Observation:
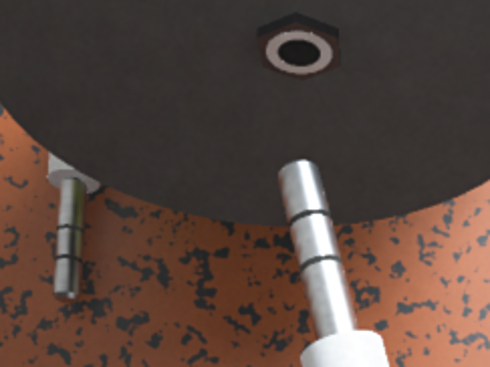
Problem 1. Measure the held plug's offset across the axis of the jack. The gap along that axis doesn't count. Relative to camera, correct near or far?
Near
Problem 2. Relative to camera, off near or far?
Far
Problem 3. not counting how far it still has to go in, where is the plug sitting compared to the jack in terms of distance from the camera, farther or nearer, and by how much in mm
farther, 1 mm
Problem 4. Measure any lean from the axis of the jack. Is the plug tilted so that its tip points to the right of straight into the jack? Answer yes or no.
no
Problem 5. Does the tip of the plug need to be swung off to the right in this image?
Yes.
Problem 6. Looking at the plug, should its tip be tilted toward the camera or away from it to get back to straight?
toward
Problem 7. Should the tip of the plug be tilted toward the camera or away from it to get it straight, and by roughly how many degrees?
Toward the camera, 5.5°
